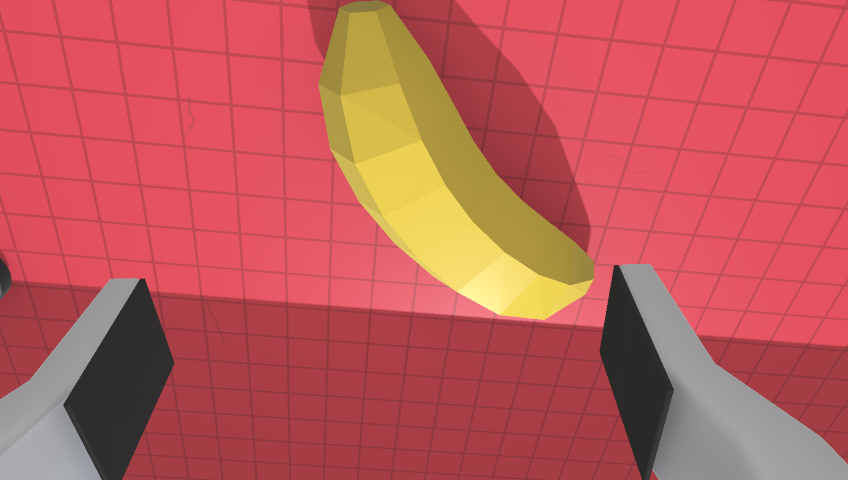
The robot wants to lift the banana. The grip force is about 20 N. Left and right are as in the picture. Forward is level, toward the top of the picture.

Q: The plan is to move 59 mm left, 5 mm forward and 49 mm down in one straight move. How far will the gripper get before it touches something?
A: About 38 mm
